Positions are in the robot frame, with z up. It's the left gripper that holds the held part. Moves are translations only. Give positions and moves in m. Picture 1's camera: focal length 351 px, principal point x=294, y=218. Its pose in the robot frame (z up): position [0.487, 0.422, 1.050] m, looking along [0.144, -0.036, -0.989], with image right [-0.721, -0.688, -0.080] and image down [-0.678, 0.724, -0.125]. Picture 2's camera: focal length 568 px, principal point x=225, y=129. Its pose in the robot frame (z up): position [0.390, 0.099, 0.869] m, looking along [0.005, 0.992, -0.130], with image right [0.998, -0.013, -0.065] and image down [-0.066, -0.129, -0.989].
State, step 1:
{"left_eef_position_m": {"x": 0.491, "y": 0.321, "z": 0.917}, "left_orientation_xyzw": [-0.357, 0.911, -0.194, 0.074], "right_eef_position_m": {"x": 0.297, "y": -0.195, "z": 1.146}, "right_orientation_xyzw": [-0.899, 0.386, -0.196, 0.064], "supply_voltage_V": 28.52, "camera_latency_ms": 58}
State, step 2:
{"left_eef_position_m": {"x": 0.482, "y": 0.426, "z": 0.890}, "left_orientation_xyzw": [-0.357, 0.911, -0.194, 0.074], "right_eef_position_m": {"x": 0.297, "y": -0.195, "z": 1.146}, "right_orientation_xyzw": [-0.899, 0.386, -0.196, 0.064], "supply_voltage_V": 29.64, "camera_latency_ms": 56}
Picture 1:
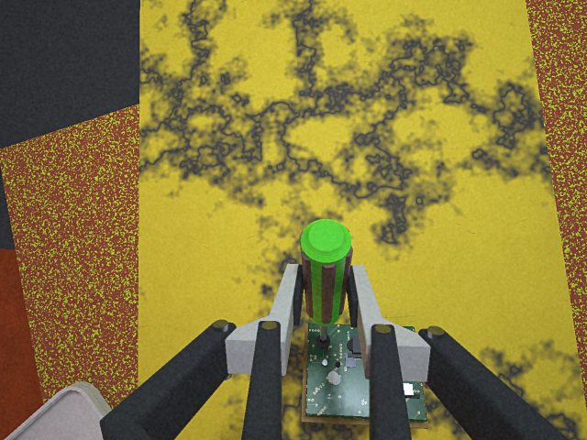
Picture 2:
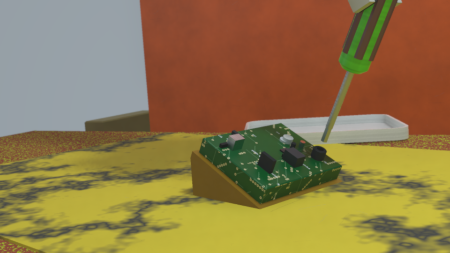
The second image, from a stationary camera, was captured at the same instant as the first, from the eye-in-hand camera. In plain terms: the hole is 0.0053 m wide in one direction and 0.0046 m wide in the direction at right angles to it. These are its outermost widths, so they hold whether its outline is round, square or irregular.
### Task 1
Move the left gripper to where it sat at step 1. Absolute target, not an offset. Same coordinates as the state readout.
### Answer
{"x": 0.491, "y": 0.321, "z": 0.917}
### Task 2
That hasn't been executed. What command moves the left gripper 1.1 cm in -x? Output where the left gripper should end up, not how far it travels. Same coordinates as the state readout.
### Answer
{"x": 0.471, "y": 0.426, "z": 0.890}
